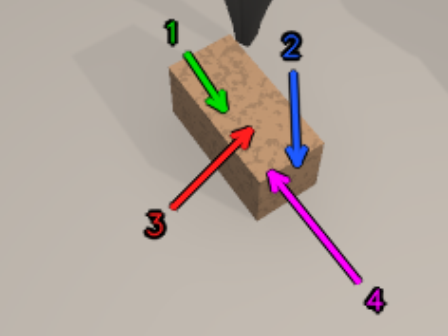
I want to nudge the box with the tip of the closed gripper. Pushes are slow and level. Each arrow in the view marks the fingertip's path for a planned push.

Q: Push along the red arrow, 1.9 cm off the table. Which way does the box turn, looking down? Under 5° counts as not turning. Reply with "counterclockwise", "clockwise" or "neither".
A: counterclockwise
